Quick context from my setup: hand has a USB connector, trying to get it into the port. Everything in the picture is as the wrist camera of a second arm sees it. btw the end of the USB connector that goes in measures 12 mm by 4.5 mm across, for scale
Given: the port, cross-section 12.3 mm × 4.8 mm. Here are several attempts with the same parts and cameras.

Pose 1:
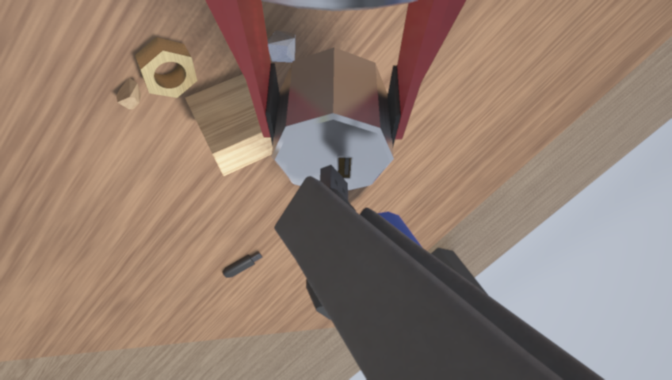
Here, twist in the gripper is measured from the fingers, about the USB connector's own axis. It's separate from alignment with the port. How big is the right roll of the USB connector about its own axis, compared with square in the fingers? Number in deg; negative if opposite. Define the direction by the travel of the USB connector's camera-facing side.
14
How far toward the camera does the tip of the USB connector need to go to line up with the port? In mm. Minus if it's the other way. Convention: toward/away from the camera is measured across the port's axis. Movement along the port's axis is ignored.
-3.6
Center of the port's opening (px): (344, 168)
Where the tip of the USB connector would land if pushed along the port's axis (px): (334, 161)
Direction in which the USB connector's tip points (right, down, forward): [0.01, -0.79, 0.62]
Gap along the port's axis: 6.3 mm

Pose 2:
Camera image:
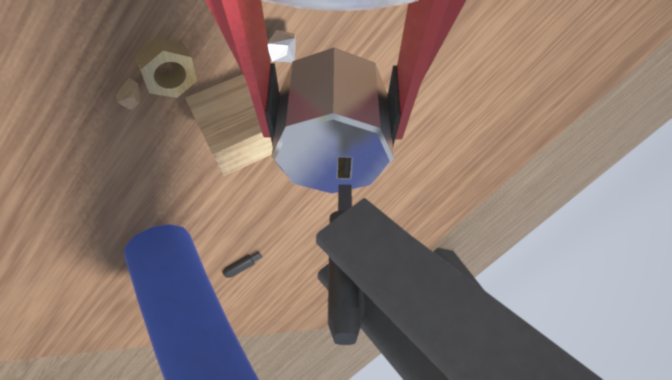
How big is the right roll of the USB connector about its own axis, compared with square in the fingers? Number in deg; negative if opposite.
0
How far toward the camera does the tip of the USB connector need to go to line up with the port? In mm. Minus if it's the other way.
0.0
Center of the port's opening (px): (344, 168)
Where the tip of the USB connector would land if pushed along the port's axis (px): (344, 168)
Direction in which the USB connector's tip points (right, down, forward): [0.01, -0.81, 0.58]
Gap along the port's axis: 11.6 mm

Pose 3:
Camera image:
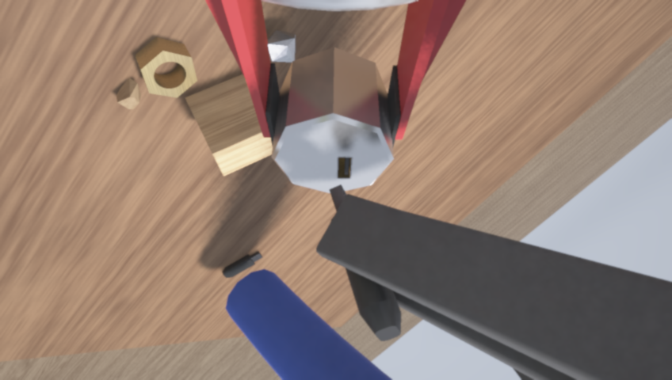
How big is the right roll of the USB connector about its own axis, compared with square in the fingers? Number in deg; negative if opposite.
5
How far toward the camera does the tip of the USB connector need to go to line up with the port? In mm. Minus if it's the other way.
-0.8
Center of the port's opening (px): (344, 168)
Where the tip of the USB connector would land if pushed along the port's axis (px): (340, 166)
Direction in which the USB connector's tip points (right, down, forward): [-0.26, -0.76, 0.59]
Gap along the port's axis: 12.7 mm

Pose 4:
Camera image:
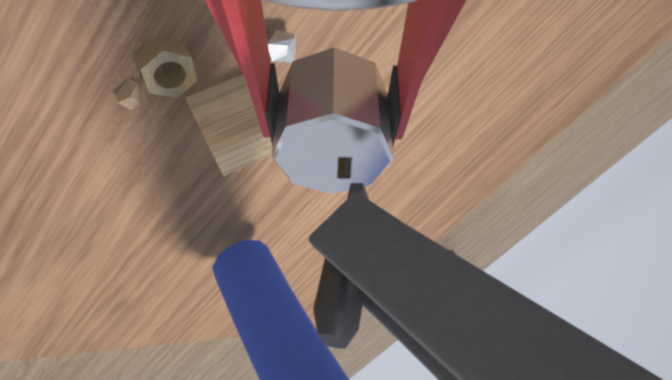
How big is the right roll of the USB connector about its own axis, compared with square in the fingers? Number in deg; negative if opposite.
0
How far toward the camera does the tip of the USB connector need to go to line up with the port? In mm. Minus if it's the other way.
-4.2
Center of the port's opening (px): (344, 168)
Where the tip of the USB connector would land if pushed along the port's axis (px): (359, 160)
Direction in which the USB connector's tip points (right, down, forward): [0.19, -0.80, 0.58]
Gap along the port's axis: 14.3 mm

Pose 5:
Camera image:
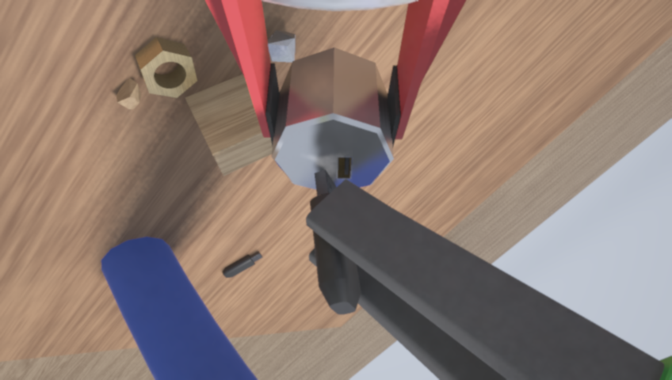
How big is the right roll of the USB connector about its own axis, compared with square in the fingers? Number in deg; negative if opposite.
-21
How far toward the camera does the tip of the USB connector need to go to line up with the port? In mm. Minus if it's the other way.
5.8
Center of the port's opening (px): (344, 168)
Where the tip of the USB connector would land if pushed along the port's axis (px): (325, 177)
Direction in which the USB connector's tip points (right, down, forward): [-0.12, -0.81, 0.57]
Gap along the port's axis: 0.9 mm
